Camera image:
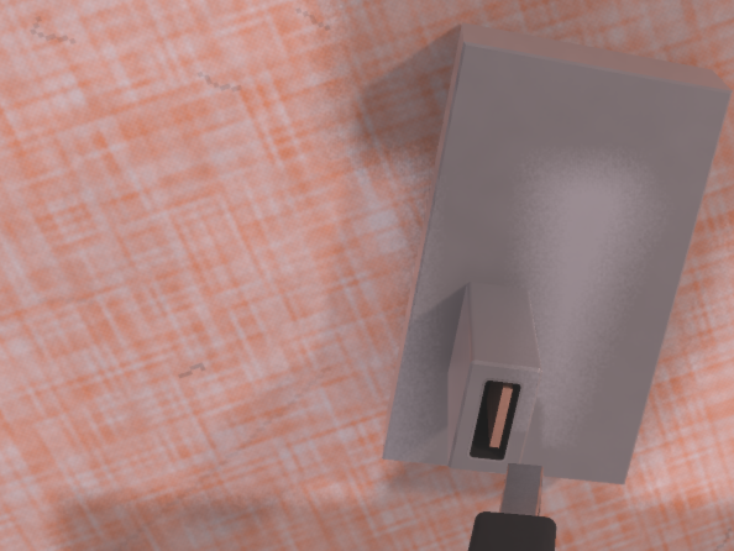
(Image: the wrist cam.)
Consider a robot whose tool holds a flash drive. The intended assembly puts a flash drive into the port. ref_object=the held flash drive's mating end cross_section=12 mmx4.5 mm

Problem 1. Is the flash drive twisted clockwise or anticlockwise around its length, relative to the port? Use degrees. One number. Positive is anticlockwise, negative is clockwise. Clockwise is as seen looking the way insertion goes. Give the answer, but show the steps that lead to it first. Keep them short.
Across its tip, its midline runs from [505, 502] to [540, 506]
Matched to the port, that would run from [506, 500] to [540, 508]
So it's rolled about 9° anticlockwise
=> +9
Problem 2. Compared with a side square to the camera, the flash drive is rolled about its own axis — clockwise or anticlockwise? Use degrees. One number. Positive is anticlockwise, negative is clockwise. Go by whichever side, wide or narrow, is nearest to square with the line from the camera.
+4
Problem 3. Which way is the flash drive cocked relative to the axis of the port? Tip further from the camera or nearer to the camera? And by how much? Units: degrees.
further, 4°
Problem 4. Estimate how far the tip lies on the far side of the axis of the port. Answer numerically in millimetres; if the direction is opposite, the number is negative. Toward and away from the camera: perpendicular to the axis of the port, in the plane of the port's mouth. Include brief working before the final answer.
Tip at [523, 504], port at [494, 420]
Gap along the axis ≈ 13.7 mm
Pushed straight in, it lands at [516, 438]
Its miss has a component of 19.9 px further from the camera
Scale that way ≈ 6.11 px/mm
Offset = 19.9 / 6.11 = 3.3 mm
=> +3.3
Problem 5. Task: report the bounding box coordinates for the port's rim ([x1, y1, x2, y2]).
[468, 379, 521, 460]
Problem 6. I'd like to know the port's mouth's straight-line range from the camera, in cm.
14.6 cm
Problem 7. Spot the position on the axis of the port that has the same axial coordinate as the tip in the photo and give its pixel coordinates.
[500, 485]
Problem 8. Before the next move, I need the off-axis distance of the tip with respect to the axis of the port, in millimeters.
4.2 mm
